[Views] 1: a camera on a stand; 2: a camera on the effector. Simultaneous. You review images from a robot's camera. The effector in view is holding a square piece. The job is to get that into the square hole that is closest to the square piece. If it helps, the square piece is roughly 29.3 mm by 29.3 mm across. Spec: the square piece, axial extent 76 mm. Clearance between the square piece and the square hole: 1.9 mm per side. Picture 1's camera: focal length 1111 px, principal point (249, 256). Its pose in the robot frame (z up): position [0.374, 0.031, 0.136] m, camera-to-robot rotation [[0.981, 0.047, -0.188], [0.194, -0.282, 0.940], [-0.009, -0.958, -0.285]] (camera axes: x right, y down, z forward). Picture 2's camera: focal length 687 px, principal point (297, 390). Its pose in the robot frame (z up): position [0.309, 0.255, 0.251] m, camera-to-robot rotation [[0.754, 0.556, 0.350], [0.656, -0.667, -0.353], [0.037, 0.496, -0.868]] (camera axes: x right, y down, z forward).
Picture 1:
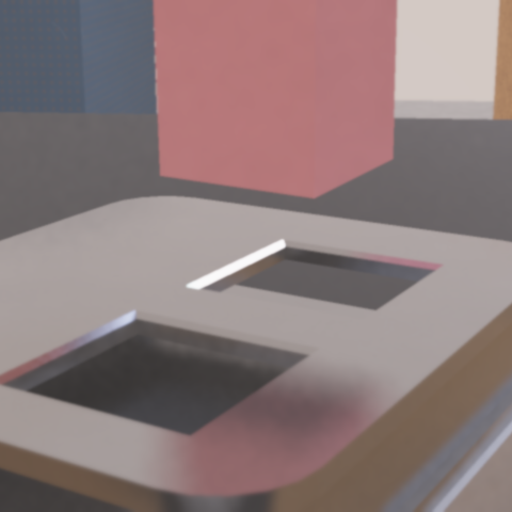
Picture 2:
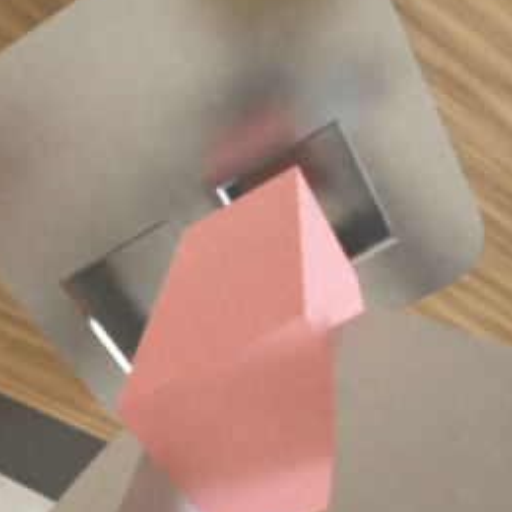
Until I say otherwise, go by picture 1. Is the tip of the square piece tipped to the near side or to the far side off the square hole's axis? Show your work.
Tip at (279, 167)
20 mm back along its center line: (278, 50)
If it were straight, that would be at (279, 49)
The difference has a component of 0.5 px to the near side
At about 0.66 px/mm, that's 0.5 / 0.66 = 0.8 mm
Its back end leans asin(0.8 / 20) = 2° that way, so its tip points to the far side
So: Far side
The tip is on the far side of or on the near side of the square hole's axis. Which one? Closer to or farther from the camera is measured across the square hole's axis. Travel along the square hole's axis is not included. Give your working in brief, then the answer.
Picture 1: tip at (279, 167), square hole at (318, 275)
Picture 2: tip at (271, 252), square hole at (310, 215)
Let g be the gap along the axis, d the offset away from picture 1's camera, and s the offset to the right in picture 1
s ≈ -7.1 mm
In picture 1 it looks 18.5 mm out along the axis: 0.95 g + 0.3 d + 0.01 s = 18.5
In picture 2 it looks 6.6 mm out along the axis: 0.27 g - 0.7 d + 0.66 s = 6.6
Solving: g = 22.0 mm, d = -7.7 mm
So: Near side
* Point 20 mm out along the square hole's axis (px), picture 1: (319, 168)
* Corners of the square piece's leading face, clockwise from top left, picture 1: (160, 175), (250, 141), (392, 158), (314, 198)
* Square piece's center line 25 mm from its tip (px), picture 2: (269, 296)
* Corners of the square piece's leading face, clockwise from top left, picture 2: (184, 229), (296, 165), (356, 275), (249, 329)
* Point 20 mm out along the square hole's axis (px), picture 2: (314, 238)
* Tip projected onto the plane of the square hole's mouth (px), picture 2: (271, 225)
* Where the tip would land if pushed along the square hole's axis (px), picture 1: (279, 287)
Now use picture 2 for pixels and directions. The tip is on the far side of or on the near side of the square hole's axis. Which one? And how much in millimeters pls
Far side, 1.7 mm
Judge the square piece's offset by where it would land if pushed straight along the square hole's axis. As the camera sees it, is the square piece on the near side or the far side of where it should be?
the far side
